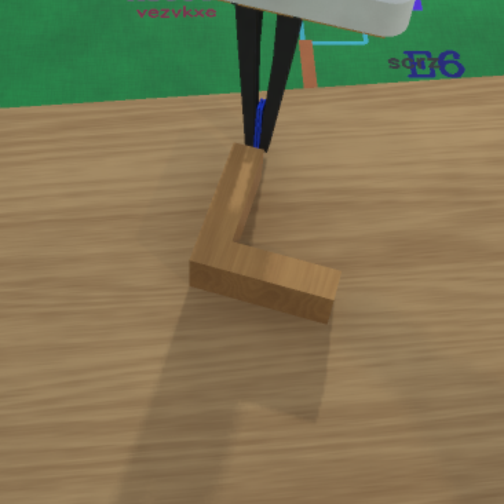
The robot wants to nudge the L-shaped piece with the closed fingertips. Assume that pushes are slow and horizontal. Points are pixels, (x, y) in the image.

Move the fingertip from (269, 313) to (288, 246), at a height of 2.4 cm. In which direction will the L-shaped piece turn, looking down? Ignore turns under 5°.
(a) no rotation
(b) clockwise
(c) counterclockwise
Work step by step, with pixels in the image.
In the image, it goes mostly up.
The center of mass is at (248, 244). Projected to the push's height, it's at (249, 235).
The push's line passes right of the center of mass.
Pushing up, right of the center of mass, turns it counterclockwise.
Answer: c
